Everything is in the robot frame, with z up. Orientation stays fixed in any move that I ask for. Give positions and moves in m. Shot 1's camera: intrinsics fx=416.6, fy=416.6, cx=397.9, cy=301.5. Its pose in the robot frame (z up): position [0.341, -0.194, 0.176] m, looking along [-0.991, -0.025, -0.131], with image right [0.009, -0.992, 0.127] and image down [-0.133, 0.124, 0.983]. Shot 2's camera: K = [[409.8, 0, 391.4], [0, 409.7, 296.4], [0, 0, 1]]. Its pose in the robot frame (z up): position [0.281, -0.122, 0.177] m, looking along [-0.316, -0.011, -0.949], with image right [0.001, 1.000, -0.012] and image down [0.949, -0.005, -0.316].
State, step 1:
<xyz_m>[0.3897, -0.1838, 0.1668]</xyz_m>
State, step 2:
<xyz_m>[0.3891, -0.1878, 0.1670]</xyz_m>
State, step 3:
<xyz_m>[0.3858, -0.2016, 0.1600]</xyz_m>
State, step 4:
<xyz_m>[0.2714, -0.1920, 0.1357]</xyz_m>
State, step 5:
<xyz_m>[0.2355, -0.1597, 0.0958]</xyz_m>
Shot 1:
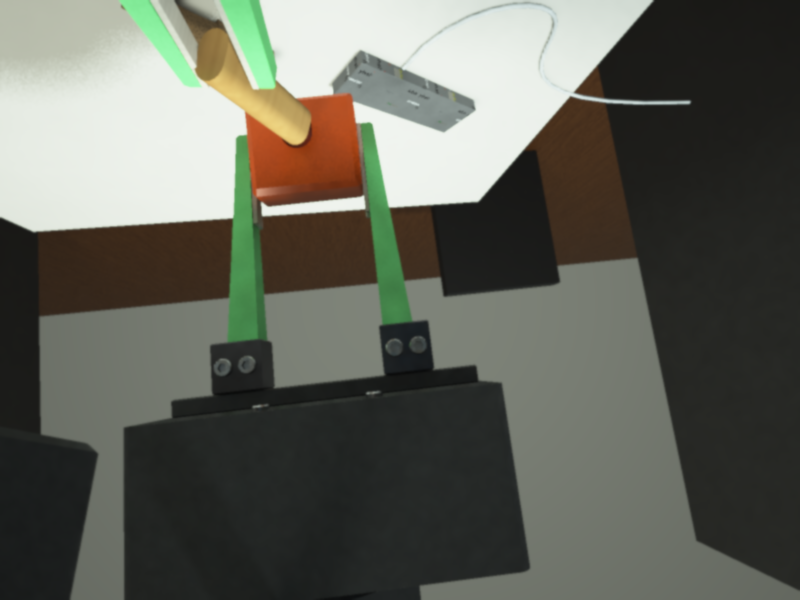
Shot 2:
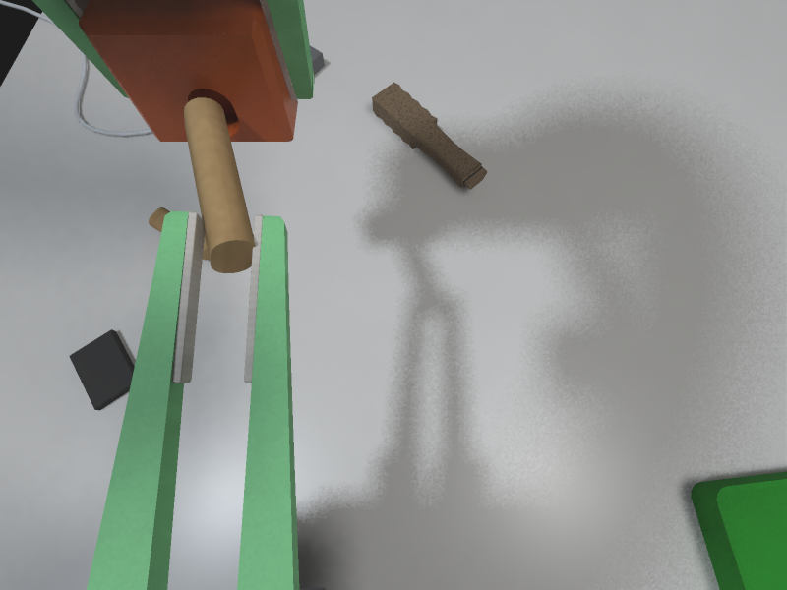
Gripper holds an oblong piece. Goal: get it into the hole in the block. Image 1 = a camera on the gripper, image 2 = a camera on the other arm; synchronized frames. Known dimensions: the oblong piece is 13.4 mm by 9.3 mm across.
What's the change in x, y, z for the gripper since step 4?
[-0.0359, 0.0323, -0.0399]
